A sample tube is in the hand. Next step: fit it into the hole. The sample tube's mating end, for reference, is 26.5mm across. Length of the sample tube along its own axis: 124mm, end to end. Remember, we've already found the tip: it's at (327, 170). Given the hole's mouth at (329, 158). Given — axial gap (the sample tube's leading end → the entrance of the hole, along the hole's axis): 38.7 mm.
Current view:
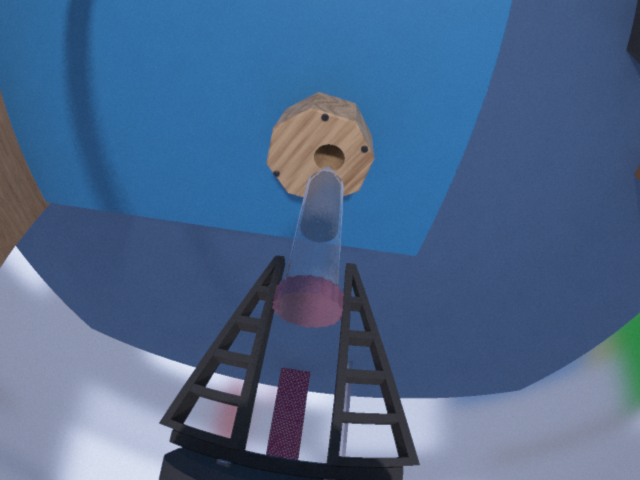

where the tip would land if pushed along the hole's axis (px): (331, 148)
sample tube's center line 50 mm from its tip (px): (321, 209)
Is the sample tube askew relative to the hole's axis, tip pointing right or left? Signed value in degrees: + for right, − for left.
-0.8
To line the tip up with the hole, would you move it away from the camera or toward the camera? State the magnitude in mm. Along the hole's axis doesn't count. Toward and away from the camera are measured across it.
away, 10.3 mm
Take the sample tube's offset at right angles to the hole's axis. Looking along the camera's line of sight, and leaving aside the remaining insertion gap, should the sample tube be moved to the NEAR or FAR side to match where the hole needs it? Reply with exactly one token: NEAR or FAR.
FAR
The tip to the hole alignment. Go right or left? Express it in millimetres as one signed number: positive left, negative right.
+0.3
